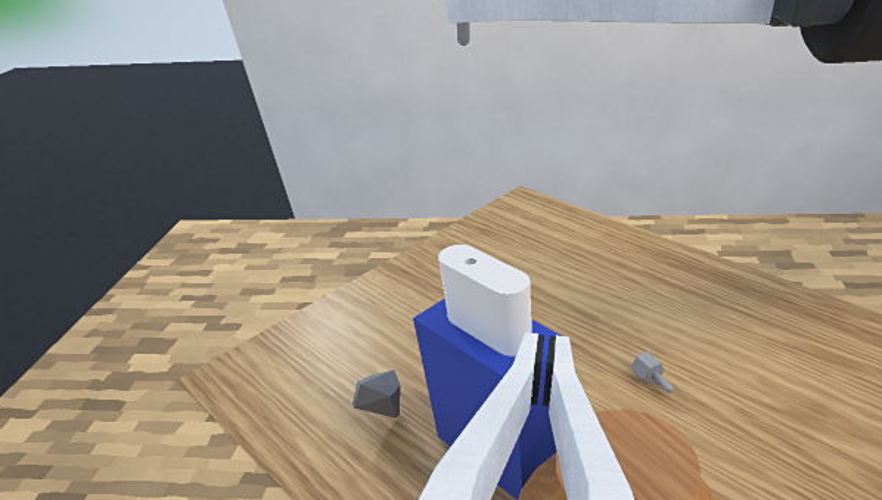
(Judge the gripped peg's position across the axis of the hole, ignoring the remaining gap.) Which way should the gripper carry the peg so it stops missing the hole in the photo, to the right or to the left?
It should carry it to the left.

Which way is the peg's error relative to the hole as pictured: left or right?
Right

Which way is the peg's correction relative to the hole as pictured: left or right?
Left

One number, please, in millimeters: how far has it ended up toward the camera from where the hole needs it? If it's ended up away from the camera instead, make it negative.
-29.4 mm

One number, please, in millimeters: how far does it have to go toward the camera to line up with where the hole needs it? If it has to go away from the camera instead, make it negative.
+29.4 mm

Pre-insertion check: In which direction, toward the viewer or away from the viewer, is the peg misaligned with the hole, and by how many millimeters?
Away from the viewer, 29.4 mm
